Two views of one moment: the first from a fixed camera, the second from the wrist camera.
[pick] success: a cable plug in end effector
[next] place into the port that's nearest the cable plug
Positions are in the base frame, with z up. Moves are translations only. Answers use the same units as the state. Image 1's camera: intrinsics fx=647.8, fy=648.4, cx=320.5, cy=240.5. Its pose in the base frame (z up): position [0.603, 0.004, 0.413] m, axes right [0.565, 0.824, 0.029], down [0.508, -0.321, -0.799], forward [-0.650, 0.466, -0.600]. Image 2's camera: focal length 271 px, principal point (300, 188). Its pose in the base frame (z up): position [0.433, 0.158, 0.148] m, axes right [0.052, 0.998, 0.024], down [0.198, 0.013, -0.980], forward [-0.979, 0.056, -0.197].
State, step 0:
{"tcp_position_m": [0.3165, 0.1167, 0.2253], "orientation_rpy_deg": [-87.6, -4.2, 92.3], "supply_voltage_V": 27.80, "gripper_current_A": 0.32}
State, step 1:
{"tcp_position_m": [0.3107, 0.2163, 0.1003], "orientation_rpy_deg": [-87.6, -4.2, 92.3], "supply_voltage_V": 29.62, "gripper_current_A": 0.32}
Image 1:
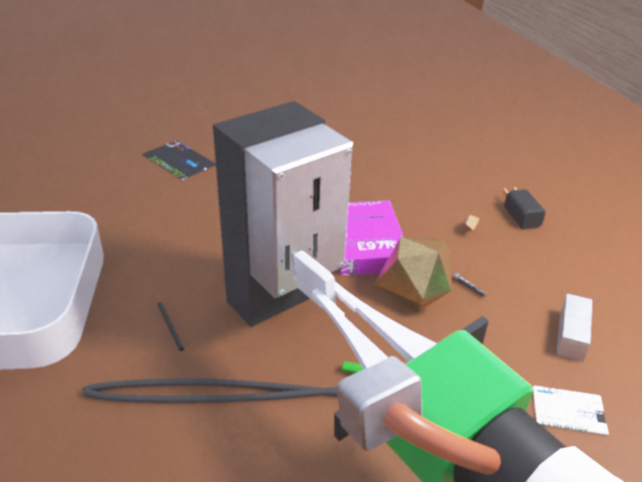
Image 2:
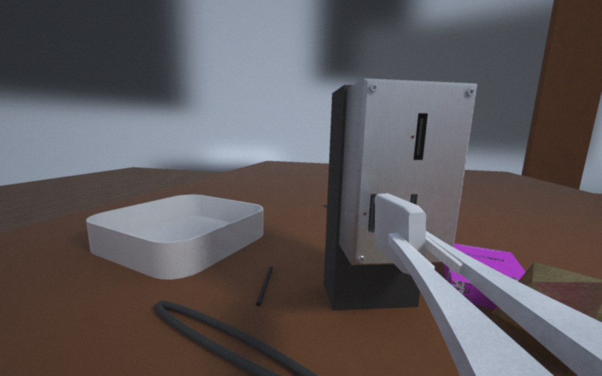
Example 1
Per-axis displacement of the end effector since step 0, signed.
[-0.0058, 0.0996, -0.1250]

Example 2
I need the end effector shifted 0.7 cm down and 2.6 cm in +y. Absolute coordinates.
[0.3107, 0.2423, 0.0933]
